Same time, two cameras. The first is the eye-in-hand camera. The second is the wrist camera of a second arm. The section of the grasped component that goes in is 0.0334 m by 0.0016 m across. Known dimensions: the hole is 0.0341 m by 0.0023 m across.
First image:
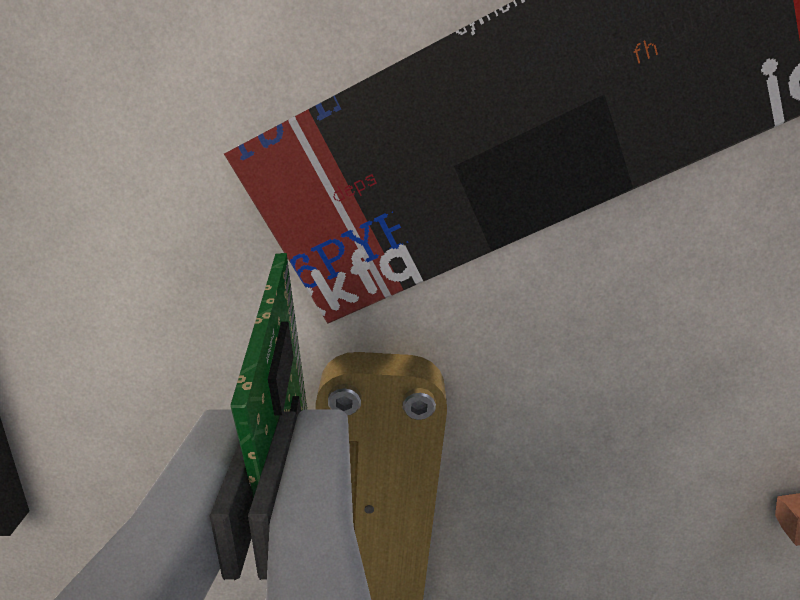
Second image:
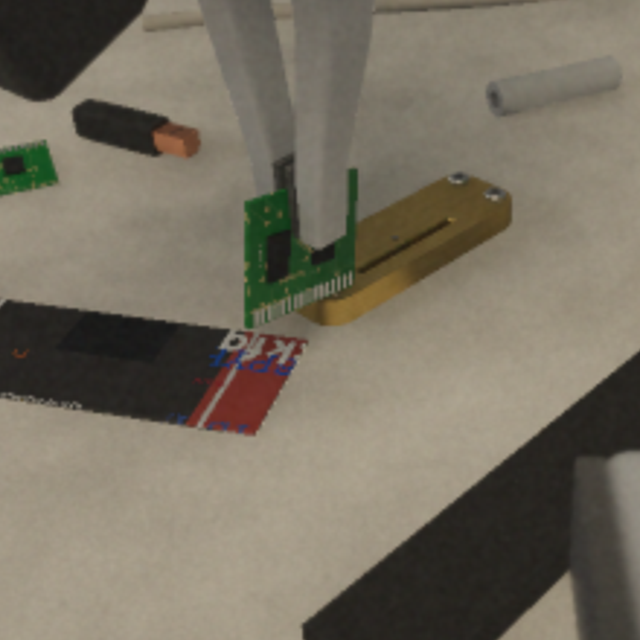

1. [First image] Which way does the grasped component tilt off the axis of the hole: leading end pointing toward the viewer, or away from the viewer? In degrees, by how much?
toward, 9 deg
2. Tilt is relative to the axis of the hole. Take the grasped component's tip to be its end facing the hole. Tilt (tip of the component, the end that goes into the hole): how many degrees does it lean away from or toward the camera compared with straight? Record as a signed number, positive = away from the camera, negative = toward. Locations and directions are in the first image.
-9°
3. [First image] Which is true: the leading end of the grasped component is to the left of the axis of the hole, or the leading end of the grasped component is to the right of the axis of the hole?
left
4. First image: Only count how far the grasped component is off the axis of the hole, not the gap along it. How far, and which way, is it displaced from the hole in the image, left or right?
15 mm left
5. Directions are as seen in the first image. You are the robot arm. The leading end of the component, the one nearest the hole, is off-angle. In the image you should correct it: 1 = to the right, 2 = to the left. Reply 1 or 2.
1
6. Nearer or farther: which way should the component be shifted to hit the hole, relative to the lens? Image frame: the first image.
Farther
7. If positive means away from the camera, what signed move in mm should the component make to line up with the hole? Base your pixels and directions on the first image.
+42 mm
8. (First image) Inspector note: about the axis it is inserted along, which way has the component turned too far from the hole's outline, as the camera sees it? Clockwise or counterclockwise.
counterclockwise
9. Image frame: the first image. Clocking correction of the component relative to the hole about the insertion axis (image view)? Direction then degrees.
CW 4 deg
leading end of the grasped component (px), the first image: (293, 342)
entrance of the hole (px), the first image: (347, 507)
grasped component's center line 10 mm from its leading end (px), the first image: (285, 385)
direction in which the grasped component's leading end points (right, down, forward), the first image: [-0.03, -0.58, 0.82]
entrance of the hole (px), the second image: (406, 244)
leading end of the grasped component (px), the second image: (301, 305)
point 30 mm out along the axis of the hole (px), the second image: (402, 143)
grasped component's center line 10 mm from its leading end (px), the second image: (302, 266)
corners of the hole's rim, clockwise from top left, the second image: (356, 269), (447, 218), (453, 221), (362, 272)
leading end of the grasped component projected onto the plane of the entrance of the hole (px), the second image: (304, 331)
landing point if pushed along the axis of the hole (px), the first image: (301, 320)
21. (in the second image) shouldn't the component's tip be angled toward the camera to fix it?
no
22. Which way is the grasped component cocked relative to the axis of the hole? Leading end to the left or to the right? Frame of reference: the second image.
left
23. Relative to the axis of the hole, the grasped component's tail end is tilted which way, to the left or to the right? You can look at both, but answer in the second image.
right
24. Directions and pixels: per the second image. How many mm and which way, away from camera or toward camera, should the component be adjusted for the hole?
35 mm away from the camera.
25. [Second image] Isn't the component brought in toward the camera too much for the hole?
Yes
